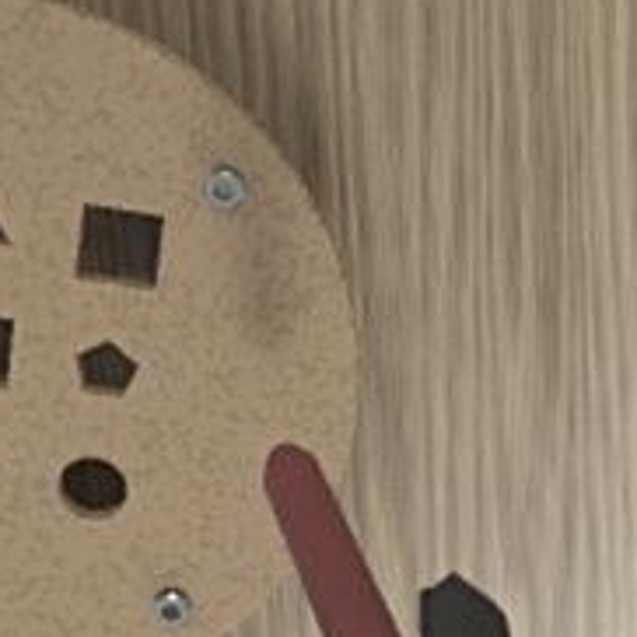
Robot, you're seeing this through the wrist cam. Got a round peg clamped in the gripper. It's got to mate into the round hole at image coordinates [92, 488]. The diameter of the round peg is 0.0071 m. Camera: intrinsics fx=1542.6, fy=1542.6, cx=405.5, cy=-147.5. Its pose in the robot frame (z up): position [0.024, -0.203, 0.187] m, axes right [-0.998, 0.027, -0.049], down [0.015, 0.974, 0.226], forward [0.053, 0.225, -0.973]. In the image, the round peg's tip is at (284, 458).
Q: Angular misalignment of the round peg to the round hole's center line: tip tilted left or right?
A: left
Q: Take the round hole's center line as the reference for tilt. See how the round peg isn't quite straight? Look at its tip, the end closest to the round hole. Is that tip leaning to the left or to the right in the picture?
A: Left
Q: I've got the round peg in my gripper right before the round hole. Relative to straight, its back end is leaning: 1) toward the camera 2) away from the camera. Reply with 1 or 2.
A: 1
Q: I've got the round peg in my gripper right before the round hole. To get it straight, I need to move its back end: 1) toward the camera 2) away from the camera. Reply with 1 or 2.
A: 2
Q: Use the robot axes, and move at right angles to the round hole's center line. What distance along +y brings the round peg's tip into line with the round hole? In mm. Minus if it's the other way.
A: 10
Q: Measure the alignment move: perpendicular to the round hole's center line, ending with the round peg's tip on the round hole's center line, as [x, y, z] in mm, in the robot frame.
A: [26.2, 10.0, 0.0]
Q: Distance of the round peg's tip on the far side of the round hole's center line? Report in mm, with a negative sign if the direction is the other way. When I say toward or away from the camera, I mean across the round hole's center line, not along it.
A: -18
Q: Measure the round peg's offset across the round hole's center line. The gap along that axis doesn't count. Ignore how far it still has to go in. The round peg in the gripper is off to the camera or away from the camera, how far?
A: To the camera, 18 mm.
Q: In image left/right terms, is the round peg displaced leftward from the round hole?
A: No
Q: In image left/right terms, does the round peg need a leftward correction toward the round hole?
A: Yes
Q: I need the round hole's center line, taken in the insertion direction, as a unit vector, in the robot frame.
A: [0.00, 0.00, -1.00]
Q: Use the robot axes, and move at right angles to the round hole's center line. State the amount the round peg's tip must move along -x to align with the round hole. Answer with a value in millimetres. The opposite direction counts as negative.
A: -26
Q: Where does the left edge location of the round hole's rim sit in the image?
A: (58, 478)
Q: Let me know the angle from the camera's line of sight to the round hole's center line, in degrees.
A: 38
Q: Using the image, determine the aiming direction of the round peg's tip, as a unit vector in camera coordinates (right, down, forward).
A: [-0.29, -0.13, 0.95]
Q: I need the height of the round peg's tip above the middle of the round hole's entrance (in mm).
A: 8
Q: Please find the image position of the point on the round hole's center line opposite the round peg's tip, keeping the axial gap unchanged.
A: (76, 529)
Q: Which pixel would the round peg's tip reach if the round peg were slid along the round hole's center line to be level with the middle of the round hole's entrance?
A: (292, 420)
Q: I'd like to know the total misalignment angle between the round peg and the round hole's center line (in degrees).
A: 21
